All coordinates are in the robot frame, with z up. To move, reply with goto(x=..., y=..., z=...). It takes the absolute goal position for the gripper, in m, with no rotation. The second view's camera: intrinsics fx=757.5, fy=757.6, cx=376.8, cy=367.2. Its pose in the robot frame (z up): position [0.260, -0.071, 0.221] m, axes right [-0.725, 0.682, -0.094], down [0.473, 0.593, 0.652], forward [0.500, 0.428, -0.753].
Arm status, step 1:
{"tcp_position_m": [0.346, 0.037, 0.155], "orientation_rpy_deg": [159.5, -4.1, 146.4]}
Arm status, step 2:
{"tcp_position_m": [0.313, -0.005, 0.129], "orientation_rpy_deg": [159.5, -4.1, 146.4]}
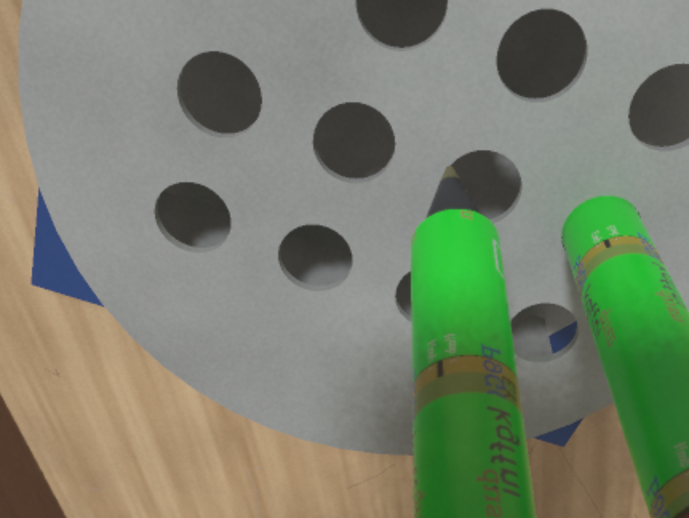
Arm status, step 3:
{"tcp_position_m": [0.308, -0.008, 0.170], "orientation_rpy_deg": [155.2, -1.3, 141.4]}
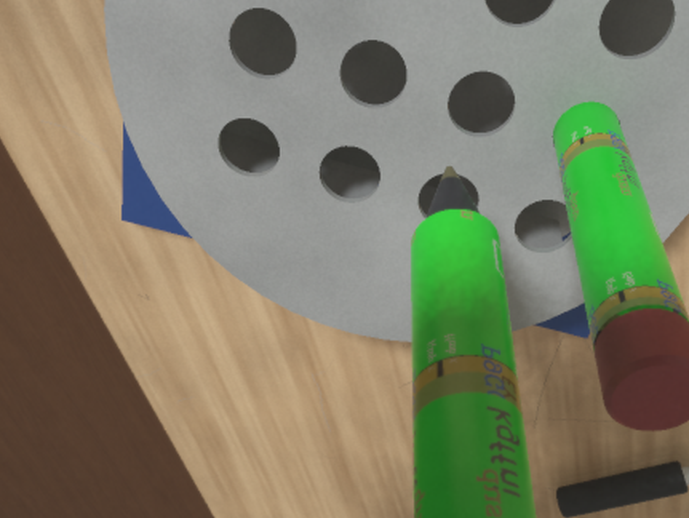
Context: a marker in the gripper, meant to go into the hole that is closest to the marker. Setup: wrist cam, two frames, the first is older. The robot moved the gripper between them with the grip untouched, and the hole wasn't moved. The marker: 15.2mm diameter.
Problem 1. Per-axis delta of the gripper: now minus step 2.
[-0.005, -0.003, 0.041]
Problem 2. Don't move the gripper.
goto(x=0.308, y=-0.008, z=0.170)
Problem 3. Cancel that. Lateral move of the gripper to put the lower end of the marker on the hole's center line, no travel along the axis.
goto(x=0.305, y=-0.001, z=0.170)
